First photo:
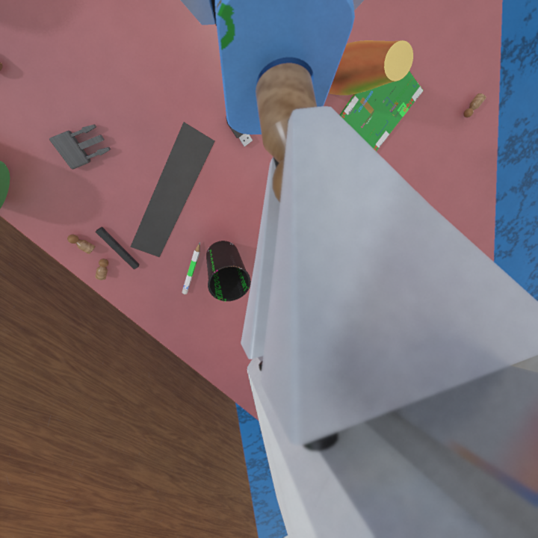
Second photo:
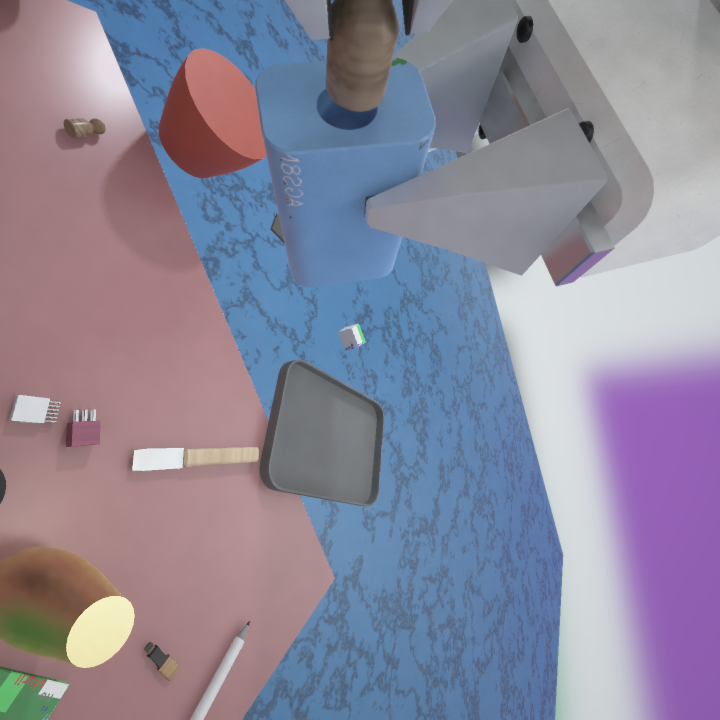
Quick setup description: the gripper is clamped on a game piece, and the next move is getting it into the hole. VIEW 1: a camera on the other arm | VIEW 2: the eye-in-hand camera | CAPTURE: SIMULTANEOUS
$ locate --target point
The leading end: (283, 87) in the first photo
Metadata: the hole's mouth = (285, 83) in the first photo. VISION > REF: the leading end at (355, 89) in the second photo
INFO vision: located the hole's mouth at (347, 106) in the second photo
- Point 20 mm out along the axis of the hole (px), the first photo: (293, 165)
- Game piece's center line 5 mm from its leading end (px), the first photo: (286, 107)
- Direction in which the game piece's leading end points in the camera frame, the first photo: [-0.13, -0.97, 0.20]
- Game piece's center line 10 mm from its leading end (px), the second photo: (362, 36)
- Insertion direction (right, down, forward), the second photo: [-0.07, 0.29, 0.95]
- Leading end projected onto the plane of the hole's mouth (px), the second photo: (354, 102)
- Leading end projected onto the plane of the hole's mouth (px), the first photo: (282, 76)
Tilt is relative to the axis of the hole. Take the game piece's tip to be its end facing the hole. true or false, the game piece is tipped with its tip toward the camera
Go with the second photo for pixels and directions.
false
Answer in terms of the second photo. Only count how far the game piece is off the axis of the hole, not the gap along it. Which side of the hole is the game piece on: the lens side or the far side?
the far side
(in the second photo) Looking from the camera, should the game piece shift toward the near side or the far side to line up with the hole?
Near side
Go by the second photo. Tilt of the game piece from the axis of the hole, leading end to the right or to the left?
Left
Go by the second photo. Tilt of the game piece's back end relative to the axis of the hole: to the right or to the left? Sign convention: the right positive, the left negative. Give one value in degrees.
+4
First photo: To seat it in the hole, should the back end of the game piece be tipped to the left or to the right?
left
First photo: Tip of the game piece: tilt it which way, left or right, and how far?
3° to the right
